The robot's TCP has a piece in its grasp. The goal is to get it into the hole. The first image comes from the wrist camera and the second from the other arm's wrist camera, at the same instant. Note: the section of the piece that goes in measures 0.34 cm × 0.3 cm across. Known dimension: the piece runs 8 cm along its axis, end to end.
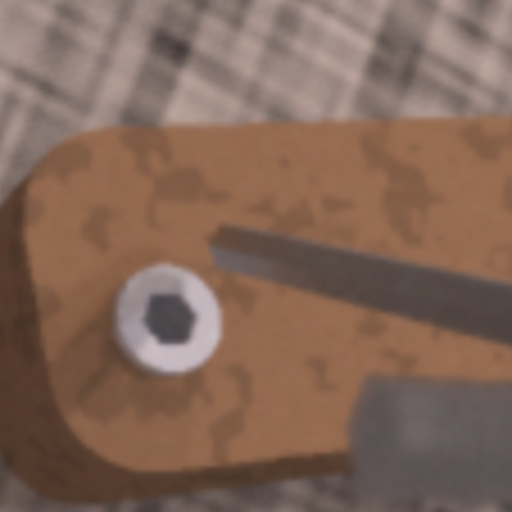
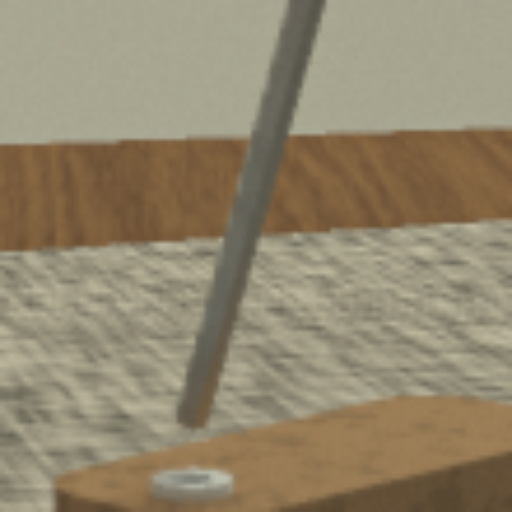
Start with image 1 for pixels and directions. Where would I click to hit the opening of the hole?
(170, 318)
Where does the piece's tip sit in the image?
(229, 246)
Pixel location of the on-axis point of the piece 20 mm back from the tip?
(354, 276)
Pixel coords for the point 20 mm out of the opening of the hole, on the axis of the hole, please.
(285, 240)
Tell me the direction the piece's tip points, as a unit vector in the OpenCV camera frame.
[-0.44, -0.24, 0.87]
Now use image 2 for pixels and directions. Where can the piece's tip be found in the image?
(190, 422)
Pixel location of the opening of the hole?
(191, 478)
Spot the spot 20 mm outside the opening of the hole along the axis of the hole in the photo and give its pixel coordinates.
(195, 274)
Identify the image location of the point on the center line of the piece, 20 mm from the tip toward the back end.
(240, 242)
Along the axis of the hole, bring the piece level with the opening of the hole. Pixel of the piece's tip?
(189, 465)
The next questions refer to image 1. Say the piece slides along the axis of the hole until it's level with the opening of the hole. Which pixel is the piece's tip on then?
(206, 263)
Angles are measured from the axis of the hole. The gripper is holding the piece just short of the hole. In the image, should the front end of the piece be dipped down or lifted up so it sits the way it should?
down
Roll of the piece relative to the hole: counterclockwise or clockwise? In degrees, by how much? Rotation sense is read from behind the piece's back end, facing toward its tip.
7.8 deg clockwise
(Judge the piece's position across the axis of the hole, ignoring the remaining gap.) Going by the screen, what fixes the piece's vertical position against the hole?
Bring it lower
